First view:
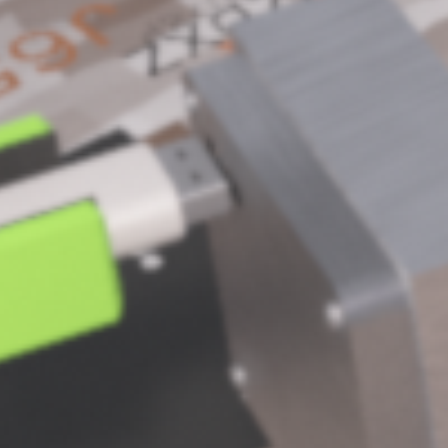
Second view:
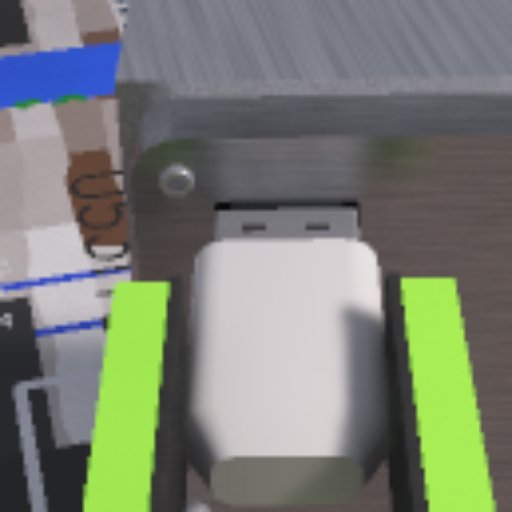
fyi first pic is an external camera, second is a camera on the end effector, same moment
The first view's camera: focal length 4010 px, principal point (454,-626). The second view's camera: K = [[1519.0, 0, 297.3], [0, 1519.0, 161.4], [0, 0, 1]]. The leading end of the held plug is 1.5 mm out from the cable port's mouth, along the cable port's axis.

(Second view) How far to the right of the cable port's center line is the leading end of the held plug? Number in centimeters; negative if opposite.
-0.01
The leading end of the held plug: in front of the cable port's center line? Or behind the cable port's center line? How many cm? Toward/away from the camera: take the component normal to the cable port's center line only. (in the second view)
0.02 cm in front
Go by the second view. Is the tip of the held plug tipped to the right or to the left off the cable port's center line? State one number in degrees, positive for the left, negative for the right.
0
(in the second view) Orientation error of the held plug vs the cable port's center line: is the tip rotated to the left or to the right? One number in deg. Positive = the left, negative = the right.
0
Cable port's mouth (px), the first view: (223,170)
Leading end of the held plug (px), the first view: (214,172)
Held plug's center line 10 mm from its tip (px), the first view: (157,191)
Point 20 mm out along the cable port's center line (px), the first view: (108,208)
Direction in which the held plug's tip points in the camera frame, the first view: [0.92, -0.25, 0.29]
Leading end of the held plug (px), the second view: (285,227)
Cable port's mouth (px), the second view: (286,221)
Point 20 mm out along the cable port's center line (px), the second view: (288,323)
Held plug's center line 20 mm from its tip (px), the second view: (286,332)
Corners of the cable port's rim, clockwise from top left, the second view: (213,201), (359,199), (358,240), (214,243)
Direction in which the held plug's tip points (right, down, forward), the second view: [-0.01, -0.54, 0.84]
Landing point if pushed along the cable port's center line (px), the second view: (285,220)
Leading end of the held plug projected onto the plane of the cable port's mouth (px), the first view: (223,169)
